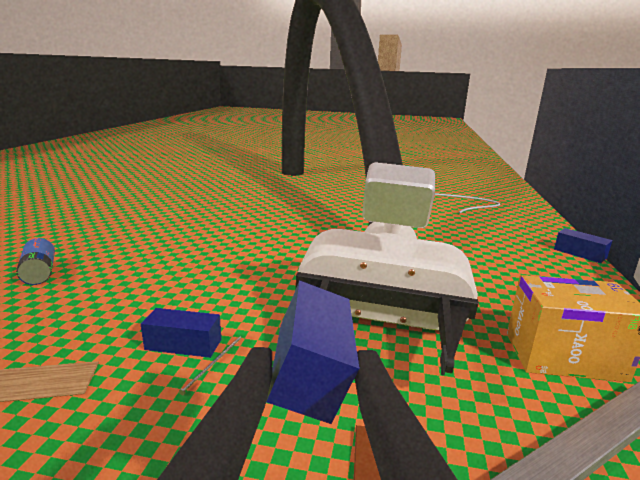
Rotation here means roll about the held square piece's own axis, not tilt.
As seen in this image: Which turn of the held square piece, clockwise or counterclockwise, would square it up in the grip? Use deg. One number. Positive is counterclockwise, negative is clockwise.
+20
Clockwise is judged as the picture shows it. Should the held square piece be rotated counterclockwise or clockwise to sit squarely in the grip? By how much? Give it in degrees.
20 degrees counterclockwise
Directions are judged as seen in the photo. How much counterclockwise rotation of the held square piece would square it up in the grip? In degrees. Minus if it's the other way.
+20
